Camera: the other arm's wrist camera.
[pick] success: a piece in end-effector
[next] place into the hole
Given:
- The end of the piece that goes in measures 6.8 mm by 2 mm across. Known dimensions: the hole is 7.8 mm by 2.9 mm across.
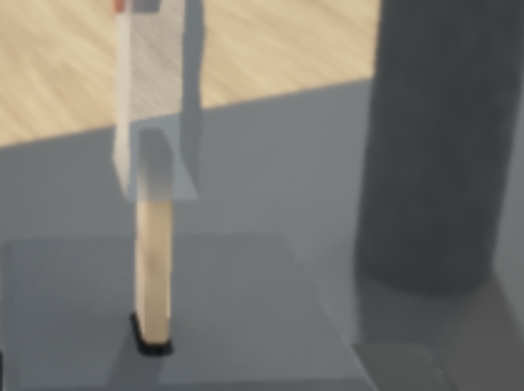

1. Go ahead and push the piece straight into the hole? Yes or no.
Yes. It's lined up and straight, so push it straight in.
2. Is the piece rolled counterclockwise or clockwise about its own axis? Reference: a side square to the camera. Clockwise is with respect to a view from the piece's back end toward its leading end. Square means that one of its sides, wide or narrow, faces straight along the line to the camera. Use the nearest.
Counterclockwise
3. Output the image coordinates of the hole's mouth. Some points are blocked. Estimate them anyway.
(151, 333)
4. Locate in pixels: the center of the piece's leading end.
(151, 323)
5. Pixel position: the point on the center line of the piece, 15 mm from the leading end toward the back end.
(155, 151)
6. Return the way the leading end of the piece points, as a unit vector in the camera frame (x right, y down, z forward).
[0.00, 0.96, 0.29]
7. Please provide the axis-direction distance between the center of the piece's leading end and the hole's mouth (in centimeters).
0.09
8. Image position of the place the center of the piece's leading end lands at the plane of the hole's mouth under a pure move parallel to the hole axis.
(151, 333)
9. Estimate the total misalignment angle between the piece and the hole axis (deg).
0
